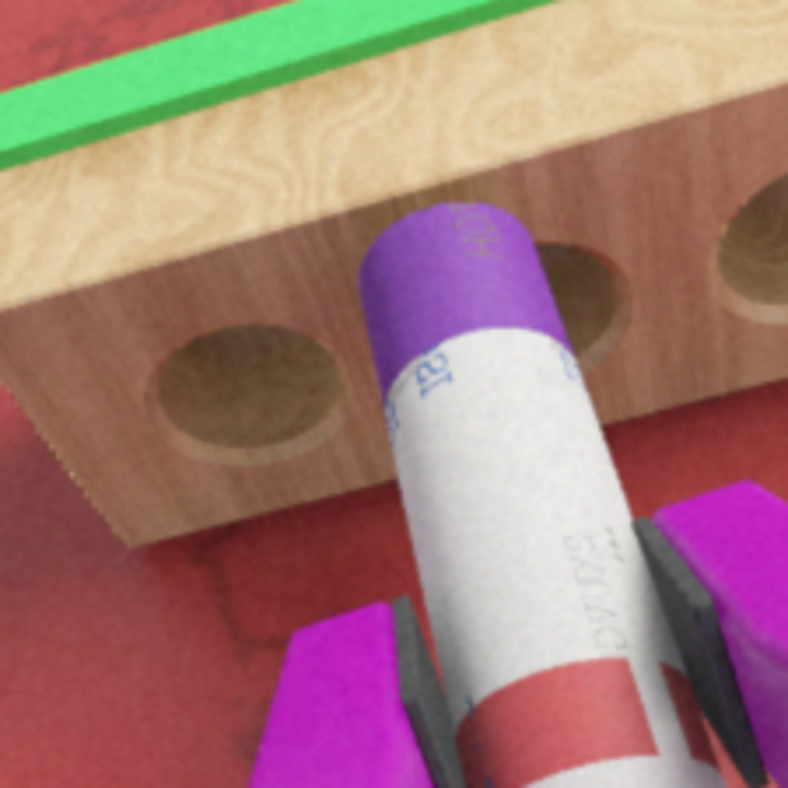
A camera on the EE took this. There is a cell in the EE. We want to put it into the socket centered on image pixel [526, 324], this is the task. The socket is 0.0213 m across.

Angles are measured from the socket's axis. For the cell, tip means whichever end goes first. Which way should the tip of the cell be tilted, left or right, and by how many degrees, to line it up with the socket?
Right, 2 degrees

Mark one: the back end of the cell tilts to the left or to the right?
right

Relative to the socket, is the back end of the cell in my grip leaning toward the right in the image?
Yes

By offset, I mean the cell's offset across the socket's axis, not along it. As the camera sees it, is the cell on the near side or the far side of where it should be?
the near side

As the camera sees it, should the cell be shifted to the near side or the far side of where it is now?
the far side

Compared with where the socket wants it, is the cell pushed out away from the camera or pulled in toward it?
Pulled in

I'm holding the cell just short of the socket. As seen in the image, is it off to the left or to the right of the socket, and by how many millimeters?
To the left, 7 mm

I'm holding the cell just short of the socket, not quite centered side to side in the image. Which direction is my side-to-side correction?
Rightward.

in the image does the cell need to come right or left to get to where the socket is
right
